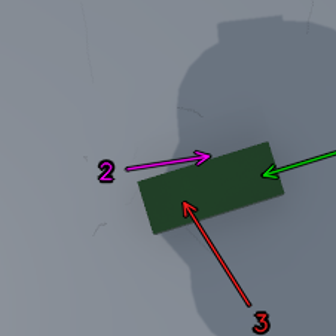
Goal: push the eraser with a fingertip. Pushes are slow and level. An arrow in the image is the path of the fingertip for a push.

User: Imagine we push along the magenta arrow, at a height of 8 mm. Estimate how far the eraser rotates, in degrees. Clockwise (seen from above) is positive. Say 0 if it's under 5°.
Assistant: 0
